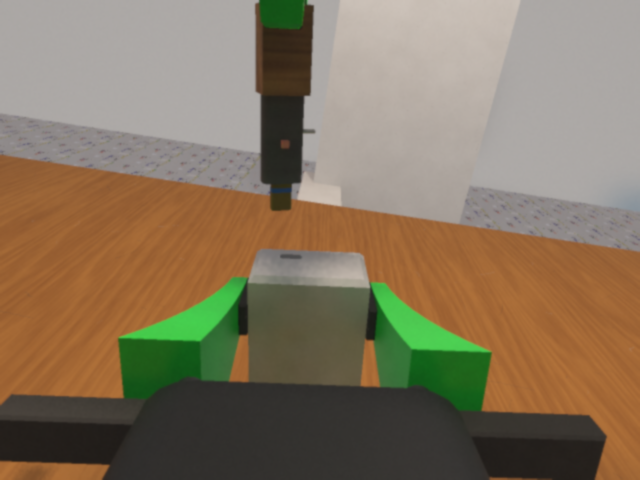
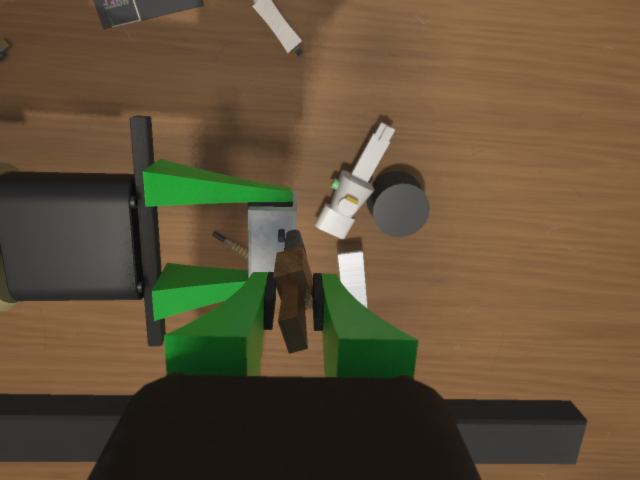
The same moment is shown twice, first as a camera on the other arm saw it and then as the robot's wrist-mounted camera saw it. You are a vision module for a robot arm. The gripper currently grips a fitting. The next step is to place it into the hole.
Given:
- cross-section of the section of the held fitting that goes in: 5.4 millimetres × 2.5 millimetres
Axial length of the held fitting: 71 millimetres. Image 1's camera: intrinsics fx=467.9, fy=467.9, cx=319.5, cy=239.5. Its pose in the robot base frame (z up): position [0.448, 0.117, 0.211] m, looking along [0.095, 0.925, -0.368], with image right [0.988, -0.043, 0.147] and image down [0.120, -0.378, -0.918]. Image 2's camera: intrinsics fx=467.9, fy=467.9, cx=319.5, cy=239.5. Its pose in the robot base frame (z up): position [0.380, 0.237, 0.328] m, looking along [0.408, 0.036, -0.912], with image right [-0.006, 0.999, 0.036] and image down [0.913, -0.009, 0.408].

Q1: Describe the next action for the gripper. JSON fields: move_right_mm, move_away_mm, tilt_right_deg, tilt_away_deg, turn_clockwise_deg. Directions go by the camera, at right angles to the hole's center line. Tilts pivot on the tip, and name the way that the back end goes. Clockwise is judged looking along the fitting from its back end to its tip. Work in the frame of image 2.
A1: {"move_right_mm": -5.4, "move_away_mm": 3.6, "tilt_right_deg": 0, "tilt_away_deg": 0, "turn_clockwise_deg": 18}

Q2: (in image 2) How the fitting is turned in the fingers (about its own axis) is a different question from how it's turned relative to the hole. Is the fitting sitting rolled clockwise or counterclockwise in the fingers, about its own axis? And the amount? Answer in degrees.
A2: 18 deg counterclockwise

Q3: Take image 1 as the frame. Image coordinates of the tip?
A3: (280, 209)

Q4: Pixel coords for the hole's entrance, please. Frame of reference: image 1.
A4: (291, 256)

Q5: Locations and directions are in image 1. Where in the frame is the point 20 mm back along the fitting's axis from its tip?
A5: (281, 131)

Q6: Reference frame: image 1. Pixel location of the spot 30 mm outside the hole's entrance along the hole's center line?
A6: (294, 140)

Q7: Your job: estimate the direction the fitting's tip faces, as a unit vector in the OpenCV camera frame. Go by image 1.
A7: [-0.05, 0.93, 0.37]

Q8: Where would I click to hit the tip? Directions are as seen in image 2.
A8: (295, 236)

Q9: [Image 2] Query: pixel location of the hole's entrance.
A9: (281, 235)

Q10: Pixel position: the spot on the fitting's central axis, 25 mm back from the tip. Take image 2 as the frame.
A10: (295, 261)

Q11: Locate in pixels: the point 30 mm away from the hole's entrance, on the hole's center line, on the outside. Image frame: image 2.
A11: (278, 264)

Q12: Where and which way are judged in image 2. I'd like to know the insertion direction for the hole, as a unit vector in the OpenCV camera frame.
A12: [-0.04, -0.32, 0.95]

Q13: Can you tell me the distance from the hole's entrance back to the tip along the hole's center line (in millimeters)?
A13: 10.9

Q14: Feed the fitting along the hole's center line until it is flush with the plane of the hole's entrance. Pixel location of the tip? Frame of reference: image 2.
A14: (296, 228)

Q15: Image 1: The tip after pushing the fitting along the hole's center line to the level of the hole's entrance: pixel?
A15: (280, 247)
